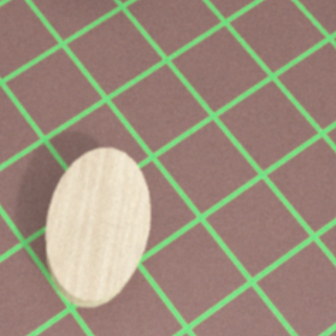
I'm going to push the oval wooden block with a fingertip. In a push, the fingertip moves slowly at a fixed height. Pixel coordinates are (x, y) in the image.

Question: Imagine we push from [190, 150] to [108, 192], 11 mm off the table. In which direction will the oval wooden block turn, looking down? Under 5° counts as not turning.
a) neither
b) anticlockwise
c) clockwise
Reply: b
